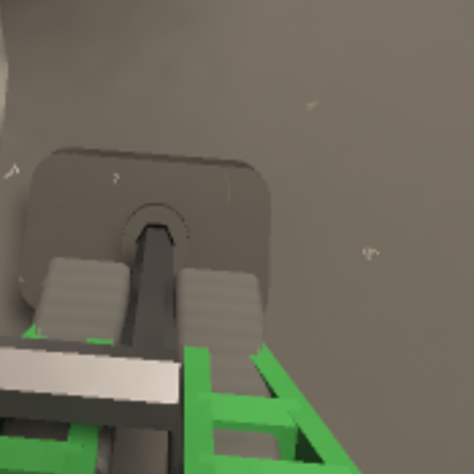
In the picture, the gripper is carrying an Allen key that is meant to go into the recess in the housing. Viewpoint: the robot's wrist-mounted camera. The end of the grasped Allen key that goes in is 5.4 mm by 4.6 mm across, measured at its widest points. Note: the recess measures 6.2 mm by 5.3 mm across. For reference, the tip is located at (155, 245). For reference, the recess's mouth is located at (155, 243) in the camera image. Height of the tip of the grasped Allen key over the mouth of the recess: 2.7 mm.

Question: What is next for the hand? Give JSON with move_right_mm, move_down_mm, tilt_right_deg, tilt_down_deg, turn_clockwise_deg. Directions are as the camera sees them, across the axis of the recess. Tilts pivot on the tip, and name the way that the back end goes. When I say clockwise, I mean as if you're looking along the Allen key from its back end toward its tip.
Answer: {"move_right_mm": 0.0, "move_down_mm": 0.3, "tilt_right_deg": 0, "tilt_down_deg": 0, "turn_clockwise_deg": 0}
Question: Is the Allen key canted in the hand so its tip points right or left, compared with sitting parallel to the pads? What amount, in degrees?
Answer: 0.0 deg
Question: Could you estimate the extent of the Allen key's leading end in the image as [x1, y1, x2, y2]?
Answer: [138, 227, 171, 263]
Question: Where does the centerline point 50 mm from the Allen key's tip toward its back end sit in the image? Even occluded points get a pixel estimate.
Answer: (144, 386)
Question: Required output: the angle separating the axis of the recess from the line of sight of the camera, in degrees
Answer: 11.5 deg
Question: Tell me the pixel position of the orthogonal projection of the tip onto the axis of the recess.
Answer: (154, 247)
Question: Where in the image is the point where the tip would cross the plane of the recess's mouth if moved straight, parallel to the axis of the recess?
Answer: (155, 241)
